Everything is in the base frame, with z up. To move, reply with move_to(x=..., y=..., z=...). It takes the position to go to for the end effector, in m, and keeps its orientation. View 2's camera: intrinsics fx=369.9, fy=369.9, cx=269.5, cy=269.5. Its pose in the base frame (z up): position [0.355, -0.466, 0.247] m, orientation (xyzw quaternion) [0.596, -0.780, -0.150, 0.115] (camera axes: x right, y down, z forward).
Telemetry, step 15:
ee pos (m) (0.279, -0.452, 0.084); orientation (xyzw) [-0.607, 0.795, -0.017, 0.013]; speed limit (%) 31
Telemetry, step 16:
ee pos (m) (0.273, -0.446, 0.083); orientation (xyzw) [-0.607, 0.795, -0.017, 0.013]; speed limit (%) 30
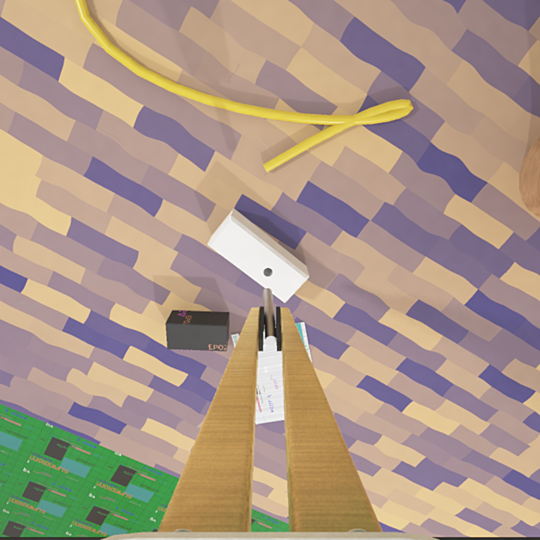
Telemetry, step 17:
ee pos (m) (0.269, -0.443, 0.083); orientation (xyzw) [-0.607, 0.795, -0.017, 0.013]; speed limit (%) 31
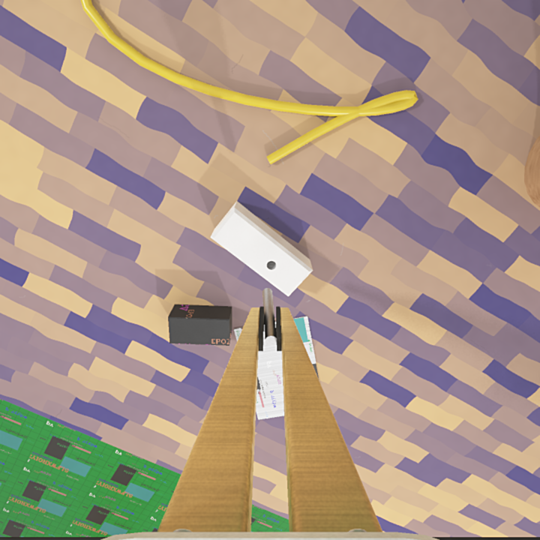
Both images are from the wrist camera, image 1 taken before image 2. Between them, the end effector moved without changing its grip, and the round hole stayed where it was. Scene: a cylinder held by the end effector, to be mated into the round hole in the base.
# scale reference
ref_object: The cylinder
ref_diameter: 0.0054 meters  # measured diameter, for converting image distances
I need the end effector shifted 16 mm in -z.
move_to(x=0.269, y=-0.443, z=0.067)
